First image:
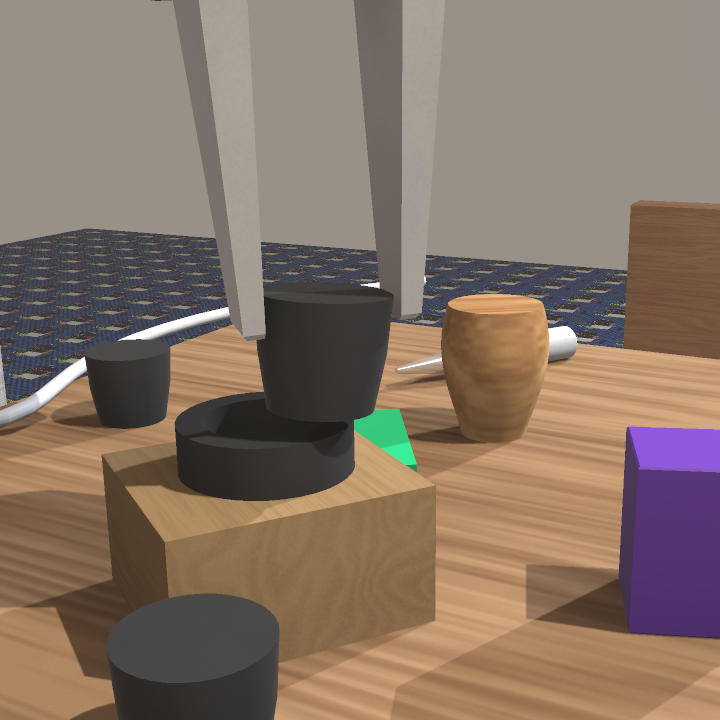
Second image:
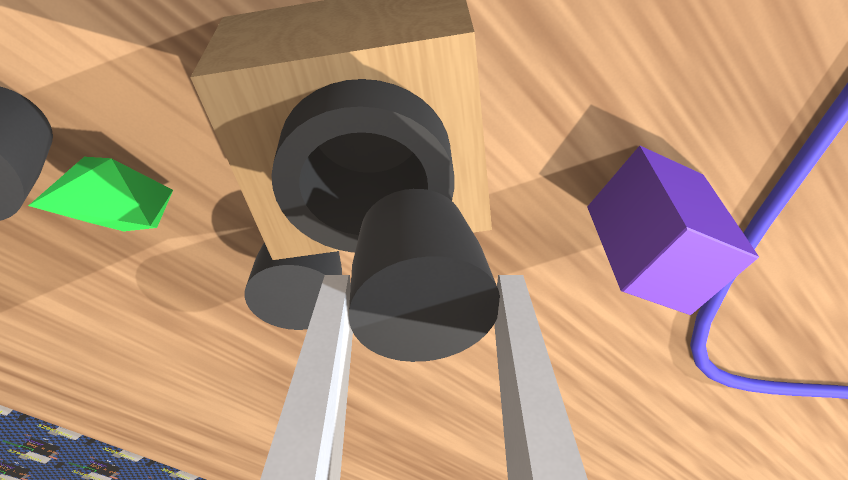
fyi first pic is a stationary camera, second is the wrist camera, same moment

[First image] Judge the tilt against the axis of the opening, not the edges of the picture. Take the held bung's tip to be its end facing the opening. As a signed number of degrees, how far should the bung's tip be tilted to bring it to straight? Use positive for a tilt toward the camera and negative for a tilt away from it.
-2.9°

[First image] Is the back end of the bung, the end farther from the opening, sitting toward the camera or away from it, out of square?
Away from it

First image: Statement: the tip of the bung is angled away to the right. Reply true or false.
false

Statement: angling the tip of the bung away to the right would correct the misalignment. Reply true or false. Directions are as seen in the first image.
true

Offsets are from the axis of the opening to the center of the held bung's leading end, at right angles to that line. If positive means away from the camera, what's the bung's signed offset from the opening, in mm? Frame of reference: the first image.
-7.2 mm

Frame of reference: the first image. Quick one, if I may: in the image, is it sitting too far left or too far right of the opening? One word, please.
right

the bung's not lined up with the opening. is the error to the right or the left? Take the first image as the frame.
to the right

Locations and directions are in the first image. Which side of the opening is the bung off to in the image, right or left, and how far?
Right, 13.0 mm
